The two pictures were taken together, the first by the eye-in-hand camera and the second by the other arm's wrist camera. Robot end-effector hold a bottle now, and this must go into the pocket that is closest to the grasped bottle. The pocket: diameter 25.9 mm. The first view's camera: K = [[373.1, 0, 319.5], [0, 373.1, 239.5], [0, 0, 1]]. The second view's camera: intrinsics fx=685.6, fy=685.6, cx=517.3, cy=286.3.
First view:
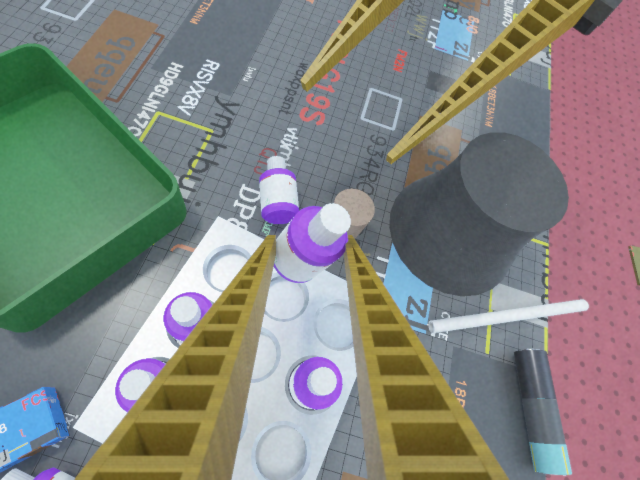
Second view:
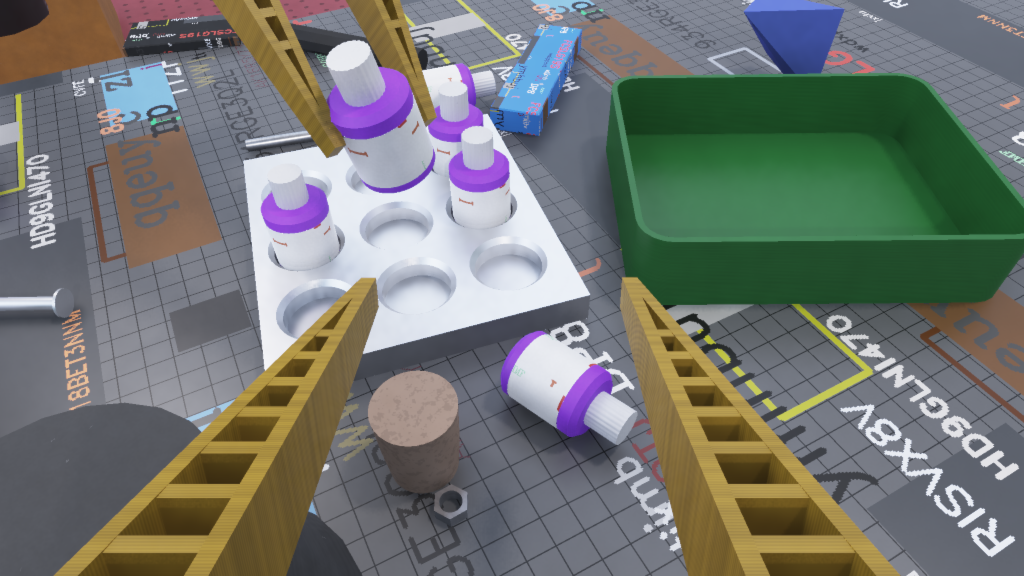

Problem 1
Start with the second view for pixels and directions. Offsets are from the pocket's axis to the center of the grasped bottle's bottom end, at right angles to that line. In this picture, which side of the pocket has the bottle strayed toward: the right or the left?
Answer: It has strayed toward the right.
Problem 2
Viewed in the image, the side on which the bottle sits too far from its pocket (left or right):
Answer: Right
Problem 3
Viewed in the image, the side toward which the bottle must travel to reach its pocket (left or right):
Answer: Left
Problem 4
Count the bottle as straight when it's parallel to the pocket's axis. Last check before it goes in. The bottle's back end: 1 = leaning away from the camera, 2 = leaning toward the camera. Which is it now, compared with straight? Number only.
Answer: 2
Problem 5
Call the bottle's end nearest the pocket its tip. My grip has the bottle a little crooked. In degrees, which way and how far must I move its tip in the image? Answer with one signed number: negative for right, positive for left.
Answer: 11°
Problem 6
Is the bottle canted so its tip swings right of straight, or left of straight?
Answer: Right
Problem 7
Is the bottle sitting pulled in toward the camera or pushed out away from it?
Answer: Pulled in toward the camera, 3 mm.
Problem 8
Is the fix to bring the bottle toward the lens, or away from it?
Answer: Away from the lens, 3 mm.
